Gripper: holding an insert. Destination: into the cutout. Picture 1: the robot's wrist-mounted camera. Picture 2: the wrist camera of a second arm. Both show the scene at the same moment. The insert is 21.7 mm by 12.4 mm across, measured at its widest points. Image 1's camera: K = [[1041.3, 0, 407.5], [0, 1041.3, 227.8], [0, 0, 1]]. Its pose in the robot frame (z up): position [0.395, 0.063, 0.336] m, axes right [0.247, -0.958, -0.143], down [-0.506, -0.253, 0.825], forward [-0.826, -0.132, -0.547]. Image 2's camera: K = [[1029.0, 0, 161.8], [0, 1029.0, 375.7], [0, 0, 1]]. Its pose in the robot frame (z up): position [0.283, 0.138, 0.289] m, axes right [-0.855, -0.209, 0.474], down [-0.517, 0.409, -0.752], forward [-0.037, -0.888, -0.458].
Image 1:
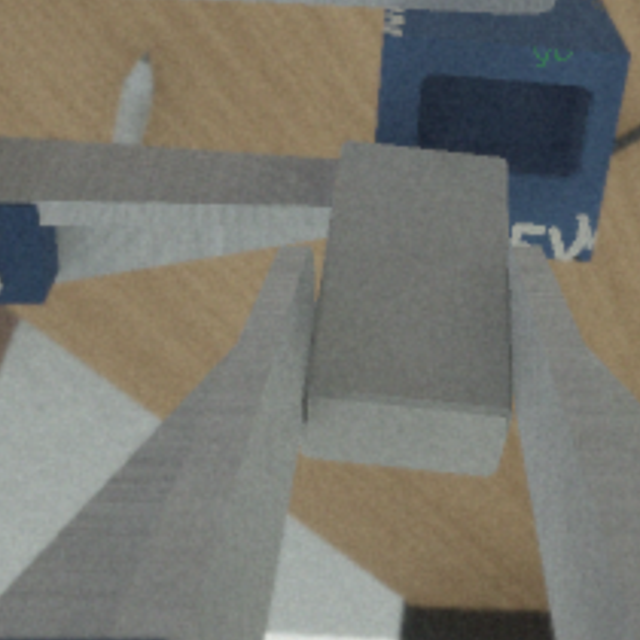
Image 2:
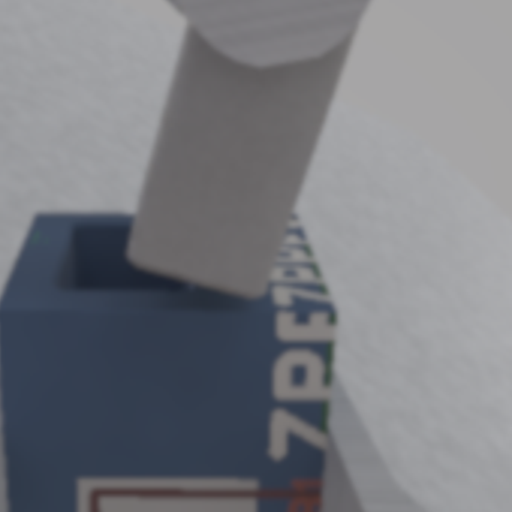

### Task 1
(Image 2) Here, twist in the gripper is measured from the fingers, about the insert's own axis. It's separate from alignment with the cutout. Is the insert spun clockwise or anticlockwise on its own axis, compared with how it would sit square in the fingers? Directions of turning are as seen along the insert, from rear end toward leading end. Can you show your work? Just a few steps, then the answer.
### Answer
Across its leading end, its midline runs from (139, 229) to (250, 260)
Square in the fingers, that would run from (139, 231) to (250, 258)
So it's rolled about 6° clockwise
Final answer: Clockwise

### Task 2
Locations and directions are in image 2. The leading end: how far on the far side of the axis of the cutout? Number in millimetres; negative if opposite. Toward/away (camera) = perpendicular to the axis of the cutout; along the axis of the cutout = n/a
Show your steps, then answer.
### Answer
Image 2: leading end at (195, 245), cutout at (127, 253)
Image 1: leading end at (420, 181), cutout at (501, 128)
Let g be the gap along the axis, d the offset away from image 2's camera, and s the offset to the right in image 2
s ≈ 6.8 mm
In image 2 it looks 0.7 mm out along the axis: 0.95 g + 0.31 d - 0.01 s = 0.7
In image 1 it looks -11.9 mm across the axis (right is positive): 0.96 d - 0.28 s = -11.9
Solving: g = 4.2 mm, d = -10.4 mm
Final answer: -10.4

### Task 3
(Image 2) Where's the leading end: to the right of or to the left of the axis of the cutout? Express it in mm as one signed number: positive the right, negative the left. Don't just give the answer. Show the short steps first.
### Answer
Leading end at (195, 245), cutout at (127, 253)
Gap along the axis ≈ 4.2 mm
Pushed straight in, it lands at (194, 286)
Its miss has a component of 66.8 px to the right
Scale that way ≈ 9.86 px/mm
Offset = 66.8 / 9.86 = 6.8 mm
Final answer: 6.8

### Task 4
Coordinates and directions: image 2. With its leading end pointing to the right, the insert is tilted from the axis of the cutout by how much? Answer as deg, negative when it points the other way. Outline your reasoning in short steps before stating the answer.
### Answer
Leading end at (195, 245)
10 mm back along its center line: (226, 144)
If it were straight, that would be at (197, 139)
The difference has a component of 29.1 px to the right
At about 10.98 px/mm, that's 29.1 / 10.98 = 2.7 mm
Its rear end leans asin(2.7 / 10) = 16° that way, so its leading end points to the left
Final answer: -16

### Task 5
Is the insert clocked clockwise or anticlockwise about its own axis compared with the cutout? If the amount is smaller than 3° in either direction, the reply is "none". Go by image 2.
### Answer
none
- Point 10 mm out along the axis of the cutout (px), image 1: (507, 159)
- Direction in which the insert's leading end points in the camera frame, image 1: [0.05, -0.69, 0.72]
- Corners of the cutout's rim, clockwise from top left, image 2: (74, 222), (188, 223), (192, 289), (54, 288)
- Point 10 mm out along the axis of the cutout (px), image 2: (126, 159)
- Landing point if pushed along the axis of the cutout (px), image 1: (420, 167)
